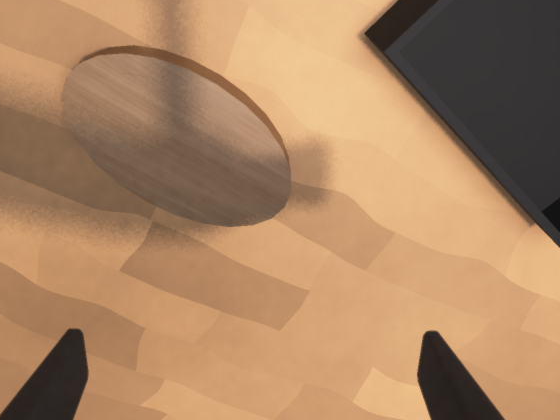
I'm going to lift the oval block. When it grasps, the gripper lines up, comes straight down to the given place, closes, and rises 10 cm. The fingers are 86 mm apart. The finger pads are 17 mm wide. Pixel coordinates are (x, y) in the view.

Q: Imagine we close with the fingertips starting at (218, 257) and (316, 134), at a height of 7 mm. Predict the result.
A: It slips out as the fingers close.
